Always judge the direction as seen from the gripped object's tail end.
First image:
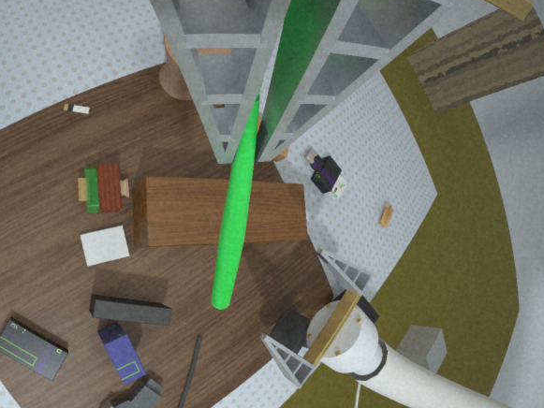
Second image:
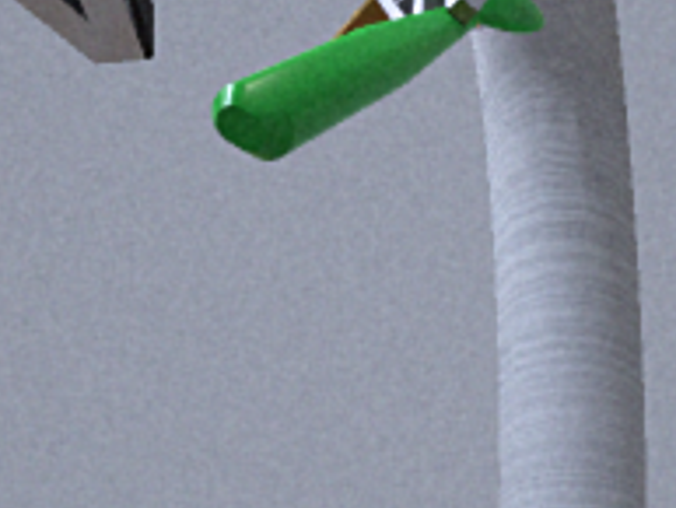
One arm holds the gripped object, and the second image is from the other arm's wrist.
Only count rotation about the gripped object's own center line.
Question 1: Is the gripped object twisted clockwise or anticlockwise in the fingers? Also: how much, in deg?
Clockwise, 17°
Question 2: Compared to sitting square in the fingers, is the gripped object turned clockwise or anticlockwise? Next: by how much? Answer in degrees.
Clockwise, 17°
